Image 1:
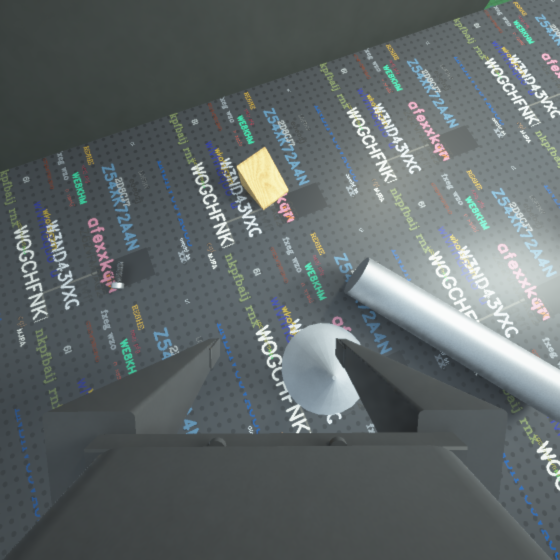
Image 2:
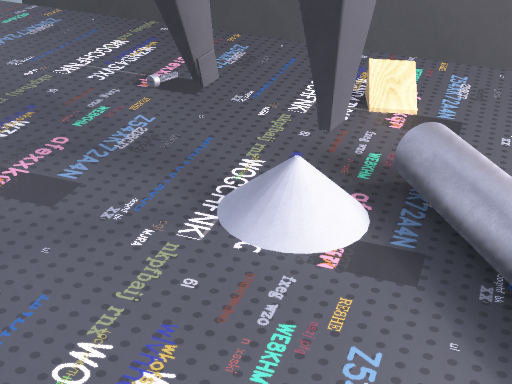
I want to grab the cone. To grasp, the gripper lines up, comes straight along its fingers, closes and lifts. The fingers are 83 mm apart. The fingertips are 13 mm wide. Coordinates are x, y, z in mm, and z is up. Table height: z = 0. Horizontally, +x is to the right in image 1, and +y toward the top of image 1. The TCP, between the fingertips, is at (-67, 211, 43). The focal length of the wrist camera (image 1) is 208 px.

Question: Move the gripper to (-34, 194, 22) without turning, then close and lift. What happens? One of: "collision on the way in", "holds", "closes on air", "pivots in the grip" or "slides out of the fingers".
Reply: slides out of the fingers

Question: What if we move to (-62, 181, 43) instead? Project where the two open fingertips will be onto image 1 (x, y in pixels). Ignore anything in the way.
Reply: (224, 392) and (343, 391)

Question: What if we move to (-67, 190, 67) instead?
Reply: (206, 390) and (348, 390)
